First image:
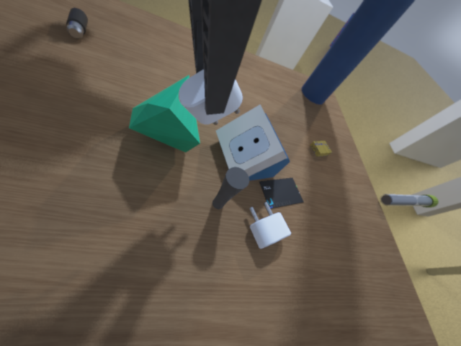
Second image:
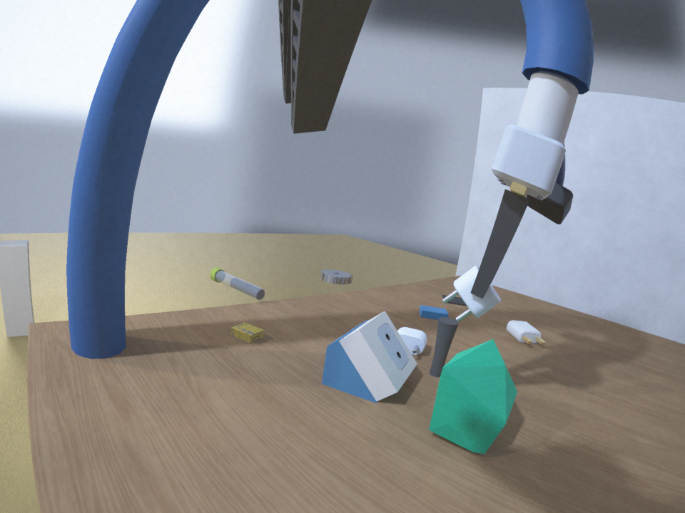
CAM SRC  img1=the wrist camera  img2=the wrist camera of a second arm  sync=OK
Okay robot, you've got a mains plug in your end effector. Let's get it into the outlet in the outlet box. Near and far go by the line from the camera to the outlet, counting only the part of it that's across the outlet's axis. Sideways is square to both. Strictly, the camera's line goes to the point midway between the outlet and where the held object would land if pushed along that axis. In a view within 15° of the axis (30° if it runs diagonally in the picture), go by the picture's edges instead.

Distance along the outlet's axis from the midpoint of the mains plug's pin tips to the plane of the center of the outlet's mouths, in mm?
59.4 mm
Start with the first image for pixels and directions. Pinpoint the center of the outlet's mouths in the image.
[248, 144]
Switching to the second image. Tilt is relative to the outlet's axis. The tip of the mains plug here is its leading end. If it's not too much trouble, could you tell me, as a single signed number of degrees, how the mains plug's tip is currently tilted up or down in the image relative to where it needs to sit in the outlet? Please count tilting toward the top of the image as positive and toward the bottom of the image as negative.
-5°
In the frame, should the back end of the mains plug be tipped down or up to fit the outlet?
down
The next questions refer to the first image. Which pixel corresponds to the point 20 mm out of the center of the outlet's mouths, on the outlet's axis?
[241, 136]
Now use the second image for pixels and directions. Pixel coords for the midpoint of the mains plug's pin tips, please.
[450, 310]
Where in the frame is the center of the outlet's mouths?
[393, 345]
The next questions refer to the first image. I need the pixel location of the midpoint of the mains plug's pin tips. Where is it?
[226, 117]
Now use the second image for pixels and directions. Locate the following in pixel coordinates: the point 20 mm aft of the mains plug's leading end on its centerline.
[469, 297]
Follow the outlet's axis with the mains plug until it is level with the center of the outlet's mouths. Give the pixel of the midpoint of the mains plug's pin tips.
[393, 342]
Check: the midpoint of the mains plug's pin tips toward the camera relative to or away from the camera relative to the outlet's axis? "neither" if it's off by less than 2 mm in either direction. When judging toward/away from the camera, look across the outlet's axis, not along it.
away
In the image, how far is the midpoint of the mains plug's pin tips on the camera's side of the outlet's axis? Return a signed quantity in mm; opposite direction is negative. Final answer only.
-2.9
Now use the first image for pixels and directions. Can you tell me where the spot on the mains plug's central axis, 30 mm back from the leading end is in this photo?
[210, 93]
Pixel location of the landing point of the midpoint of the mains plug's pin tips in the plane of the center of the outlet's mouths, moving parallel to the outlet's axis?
[251, 146]
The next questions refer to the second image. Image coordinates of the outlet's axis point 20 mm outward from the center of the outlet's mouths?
[412, 335]
